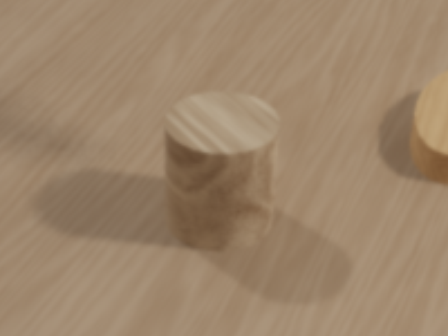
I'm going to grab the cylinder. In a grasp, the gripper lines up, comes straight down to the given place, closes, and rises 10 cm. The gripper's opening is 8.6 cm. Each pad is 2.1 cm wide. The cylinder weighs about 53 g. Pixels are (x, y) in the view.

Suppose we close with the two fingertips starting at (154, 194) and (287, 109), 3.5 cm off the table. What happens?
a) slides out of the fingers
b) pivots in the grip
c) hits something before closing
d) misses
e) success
e
